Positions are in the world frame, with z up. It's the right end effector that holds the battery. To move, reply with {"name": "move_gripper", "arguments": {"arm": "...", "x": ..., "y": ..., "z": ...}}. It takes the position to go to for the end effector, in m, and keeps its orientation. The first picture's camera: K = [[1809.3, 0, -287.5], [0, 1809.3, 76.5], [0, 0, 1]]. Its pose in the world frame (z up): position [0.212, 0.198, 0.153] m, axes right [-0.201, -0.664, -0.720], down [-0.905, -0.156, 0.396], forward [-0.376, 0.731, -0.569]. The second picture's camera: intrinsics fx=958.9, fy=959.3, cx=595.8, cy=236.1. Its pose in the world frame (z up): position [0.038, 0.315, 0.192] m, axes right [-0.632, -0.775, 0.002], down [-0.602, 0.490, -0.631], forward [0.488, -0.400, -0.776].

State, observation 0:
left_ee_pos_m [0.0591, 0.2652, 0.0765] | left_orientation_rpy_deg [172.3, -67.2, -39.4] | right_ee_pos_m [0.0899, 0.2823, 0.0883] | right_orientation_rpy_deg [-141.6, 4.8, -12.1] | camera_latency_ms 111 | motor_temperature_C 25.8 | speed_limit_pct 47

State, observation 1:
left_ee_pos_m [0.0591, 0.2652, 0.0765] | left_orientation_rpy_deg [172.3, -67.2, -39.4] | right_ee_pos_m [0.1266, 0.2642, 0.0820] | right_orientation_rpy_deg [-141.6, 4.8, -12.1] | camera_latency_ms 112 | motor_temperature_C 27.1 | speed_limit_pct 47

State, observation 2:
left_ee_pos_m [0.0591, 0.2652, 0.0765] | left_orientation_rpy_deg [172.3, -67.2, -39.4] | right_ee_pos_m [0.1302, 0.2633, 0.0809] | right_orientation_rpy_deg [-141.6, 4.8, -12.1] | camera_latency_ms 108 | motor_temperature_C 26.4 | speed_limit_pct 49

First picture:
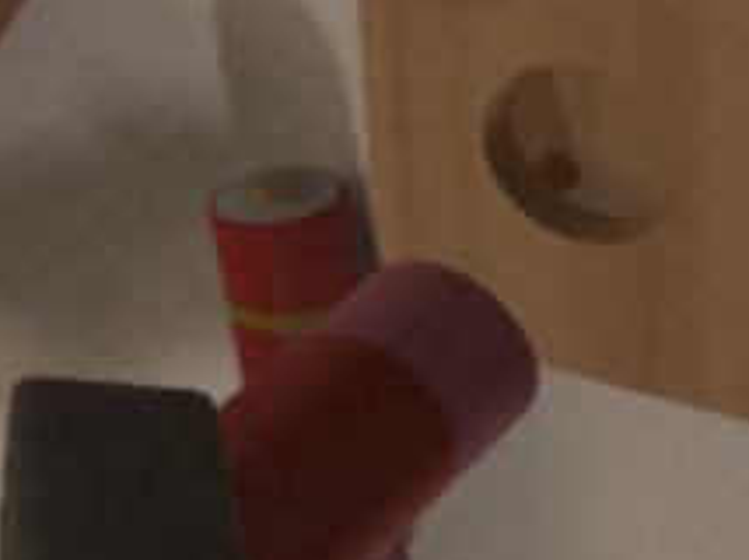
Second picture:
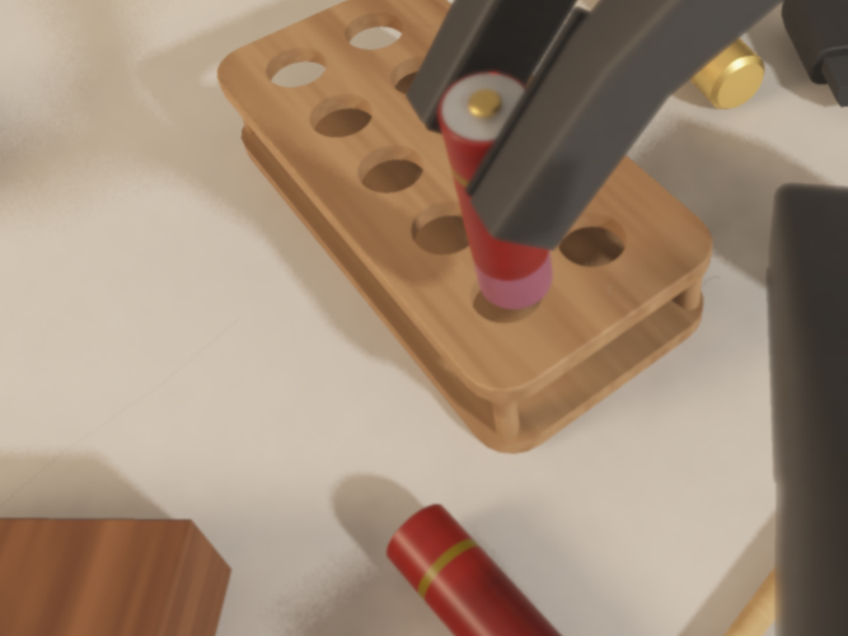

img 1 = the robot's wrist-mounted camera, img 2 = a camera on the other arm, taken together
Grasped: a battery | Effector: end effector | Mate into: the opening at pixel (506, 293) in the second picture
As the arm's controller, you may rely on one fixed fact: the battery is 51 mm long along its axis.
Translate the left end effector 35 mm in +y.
{"name": "move_gripper", "arguments": {"arm": "left", "x": 0.0591, "y": 0.3002, "z": 0.0765}}

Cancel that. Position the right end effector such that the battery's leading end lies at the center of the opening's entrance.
{"name": "move_gripper", "arguments": {"arm": "right", "x": 0.1386, "y": 0.2608, "z": 0.0646}}

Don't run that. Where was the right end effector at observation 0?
[0.0899, 0.2823, 0.0883]
